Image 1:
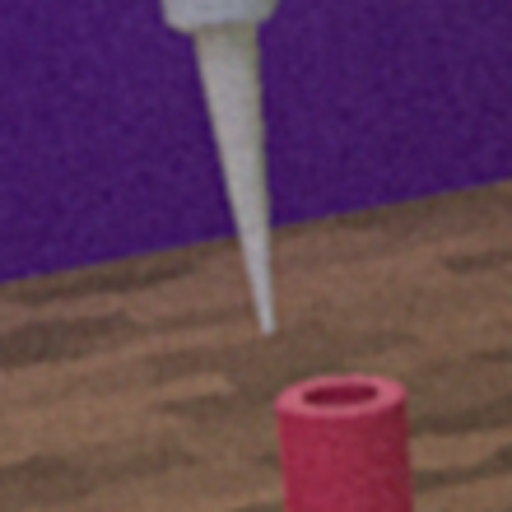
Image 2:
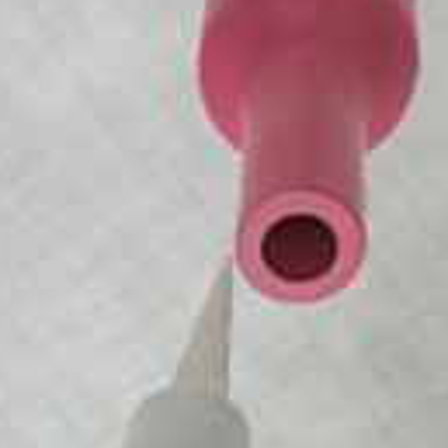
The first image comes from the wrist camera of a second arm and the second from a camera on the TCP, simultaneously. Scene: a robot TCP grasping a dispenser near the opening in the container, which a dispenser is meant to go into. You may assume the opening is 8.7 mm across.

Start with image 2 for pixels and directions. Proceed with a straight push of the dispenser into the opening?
No. Tilt the dispenser's tail end 3° to the right, pivoting on its tip. Shift the dispenser 7.7 mm to the right and 2.1 mm away from the viewer. Then slide it straight in.
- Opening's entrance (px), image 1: (340, 395)
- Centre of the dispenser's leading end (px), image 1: (268, 330)
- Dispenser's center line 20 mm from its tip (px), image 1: (242, 155)
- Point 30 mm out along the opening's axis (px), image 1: (319, 130)
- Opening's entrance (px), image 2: (299, 248)
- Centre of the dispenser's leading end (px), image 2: (228, 260)
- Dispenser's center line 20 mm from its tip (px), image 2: (207, 354)
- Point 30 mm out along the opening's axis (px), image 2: (293, 390)
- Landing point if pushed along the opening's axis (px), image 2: (231, 229)
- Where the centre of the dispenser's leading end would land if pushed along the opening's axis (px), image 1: (274, 391)

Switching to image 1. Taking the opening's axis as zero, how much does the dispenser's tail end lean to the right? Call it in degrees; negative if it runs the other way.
-3

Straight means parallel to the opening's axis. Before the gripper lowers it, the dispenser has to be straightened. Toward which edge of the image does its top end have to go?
Right

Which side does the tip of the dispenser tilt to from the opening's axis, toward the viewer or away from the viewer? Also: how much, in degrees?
0°
